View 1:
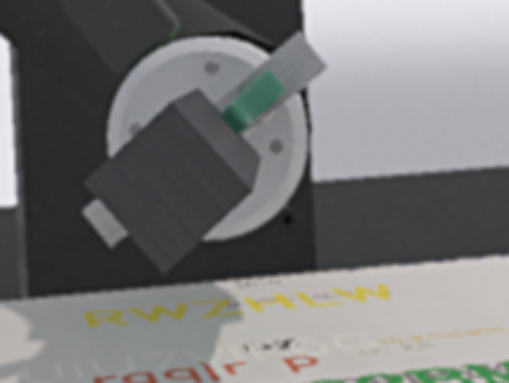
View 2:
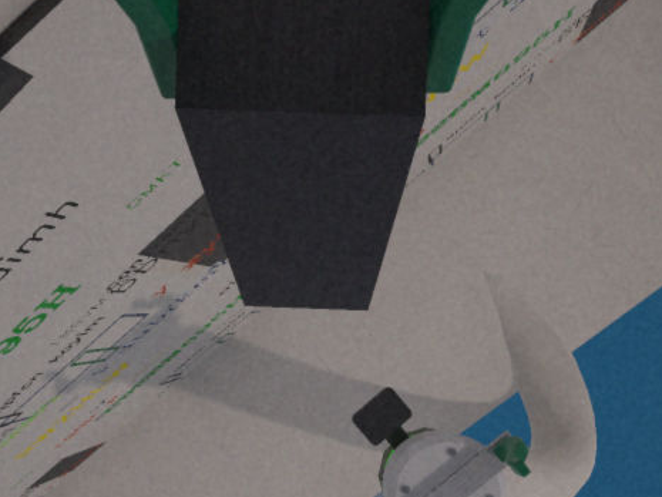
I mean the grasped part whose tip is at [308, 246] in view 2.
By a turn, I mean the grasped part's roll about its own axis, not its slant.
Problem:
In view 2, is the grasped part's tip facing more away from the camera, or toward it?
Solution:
away
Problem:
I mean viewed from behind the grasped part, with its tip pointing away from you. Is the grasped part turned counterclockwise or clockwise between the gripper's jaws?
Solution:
clockwise
